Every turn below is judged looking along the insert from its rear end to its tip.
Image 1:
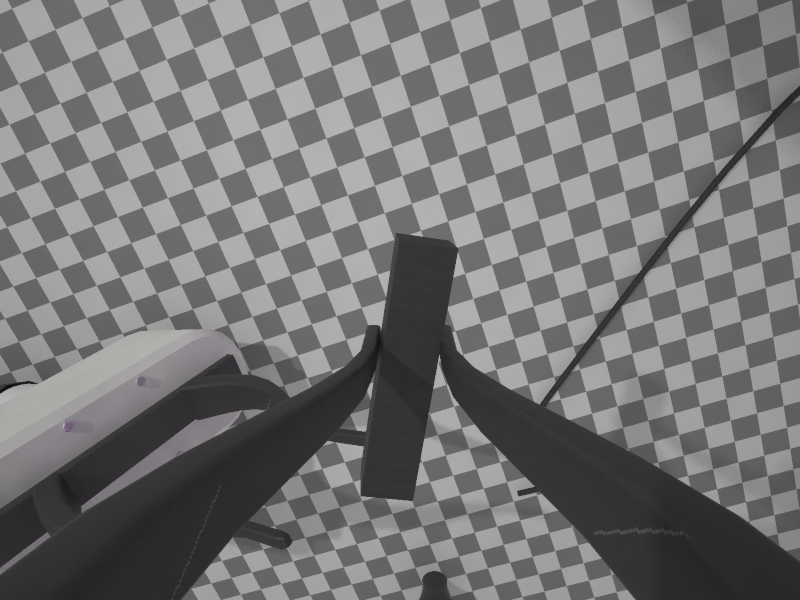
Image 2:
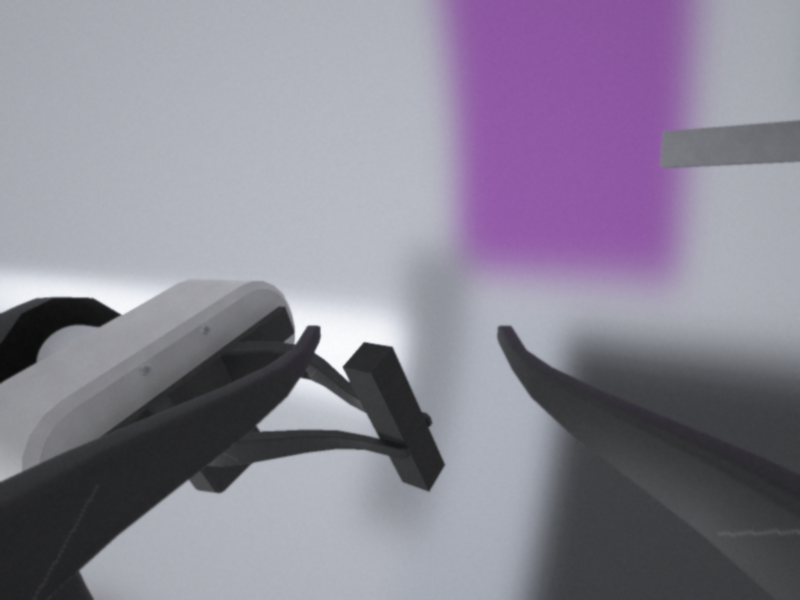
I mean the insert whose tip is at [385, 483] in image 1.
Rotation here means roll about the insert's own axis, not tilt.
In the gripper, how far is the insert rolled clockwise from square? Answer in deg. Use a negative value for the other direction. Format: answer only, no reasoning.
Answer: -5
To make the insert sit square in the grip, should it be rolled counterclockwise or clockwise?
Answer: Clockwise
